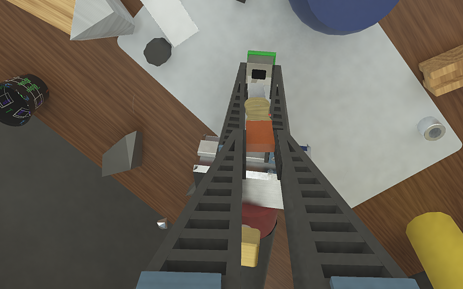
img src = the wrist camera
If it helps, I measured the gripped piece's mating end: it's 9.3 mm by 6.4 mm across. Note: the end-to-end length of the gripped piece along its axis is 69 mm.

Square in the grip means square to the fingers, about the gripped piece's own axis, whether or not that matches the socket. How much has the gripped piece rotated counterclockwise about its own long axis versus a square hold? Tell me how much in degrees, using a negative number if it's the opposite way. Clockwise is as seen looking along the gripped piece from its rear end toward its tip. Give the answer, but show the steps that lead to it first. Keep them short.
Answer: Across its tip, its midline runs from [248, 87] to [263, 87]
Square in the fingers, that would run from [248, 87] to [263, 87]
So it's rolled about 0°
Final answer: 0

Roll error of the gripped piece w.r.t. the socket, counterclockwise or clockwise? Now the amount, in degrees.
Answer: Counterclockwise, 3°

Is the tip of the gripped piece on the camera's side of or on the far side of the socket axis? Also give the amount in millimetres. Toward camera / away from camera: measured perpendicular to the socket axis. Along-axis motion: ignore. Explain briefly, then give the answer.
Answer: Tip at [255, 87], socket at [258, 74]
Gap along the axis ≈ 29.0 mm
Pushed straight in, it lands at [259, 72]
Its miss has a component of 1.9 px towards the camera
Scale that way ≈ 1.42 px/mm
Offset = 1.9 / 1.42 = 1.3 mm
Final answer: Camera's side, 1.3 mm

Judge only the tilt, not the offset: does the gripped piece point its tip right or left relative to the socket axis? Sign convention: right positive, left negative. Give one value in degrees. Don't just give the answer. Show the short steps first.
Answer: Tip at [255, 87]
50 mm back along its center line: [258, 126]
If it were straight, that would be at [247, 125]
The difference has a component of 10.9 px right
At about 2.13 px/mm, that's 10.9 / 2.13 = 5.1 mm
Its rear end leans asin(5.1 / 50) = 6° that way, so its tip points left
Final answer: -6
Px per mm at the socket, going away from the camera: 1.4
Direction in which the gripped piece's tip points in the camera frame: [0.04, -0.52, 0.85]
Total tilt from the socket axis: 6°
